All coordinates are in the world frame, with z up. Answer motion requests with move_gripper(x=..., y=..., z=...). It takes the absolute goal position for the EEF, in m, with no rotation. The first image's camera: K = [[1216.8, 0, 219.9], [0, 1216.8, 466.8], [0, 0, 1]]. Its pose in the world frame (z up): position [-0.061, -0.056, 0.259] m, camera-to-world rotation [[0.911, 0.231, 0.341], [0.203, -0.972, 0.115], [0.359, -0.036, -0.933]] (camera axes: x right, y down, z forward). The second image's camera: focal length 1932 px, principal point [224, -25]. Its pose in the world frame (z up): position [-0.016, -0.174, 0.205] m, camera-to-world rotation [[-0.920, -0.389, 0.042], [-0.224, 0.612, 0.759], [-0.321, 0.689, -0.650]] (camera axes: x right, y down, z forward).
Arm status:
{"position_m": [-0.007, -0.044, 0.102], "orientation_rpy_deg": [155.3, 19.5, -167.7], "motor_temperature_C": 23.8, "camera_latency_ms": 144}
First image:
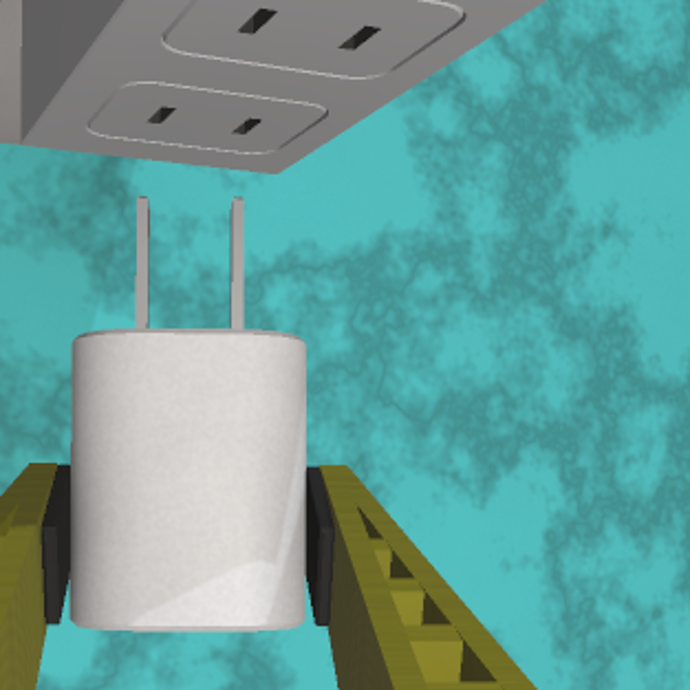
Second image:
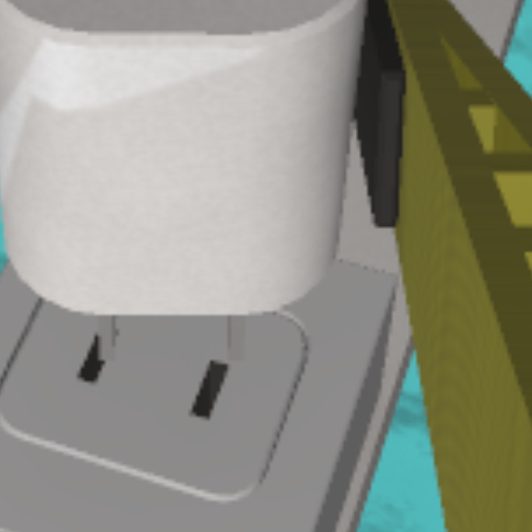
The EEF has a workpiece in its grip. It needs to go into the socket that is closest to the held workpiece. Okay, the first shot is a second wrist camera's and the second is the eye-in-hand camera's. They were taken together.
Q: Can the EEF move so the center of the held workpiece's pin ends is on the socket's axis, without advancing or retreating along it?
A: move_gripper(x=-0.004, y=-0.043, z=0.100)
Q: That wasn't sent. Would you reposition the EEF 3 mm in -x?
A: move_gripper(x=-0.010, y=-0.044, z=0.102)
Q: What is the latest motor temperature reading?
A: 23.8 C
